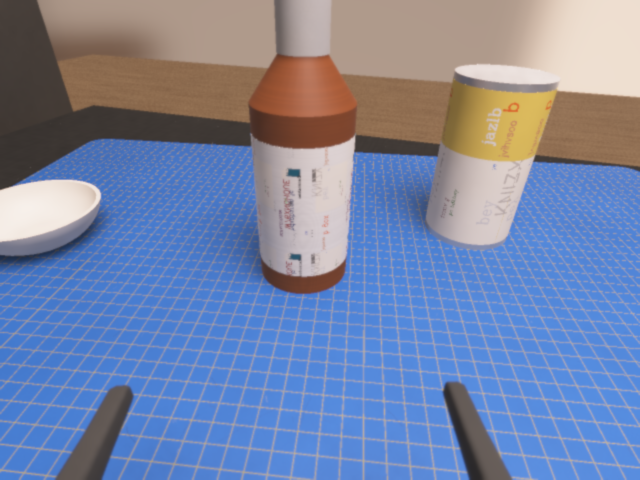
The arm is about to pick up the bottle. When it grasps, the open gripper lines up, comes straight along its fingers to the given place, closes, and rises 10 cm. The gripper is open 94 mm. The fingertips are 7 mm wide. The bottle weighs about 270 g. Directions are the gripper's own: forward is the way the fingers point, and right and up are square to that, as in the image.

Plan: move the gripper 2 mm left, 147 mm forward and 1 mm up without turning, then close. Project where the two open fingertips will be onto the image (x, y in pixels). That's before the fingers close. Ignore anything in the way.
(218, 179) and (371, 180)

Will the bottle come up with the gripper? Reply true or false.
true

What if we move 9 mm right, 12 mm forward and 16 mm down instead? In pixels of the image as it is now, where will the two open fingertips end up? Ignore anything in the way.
(182, 388) and (448, 385)
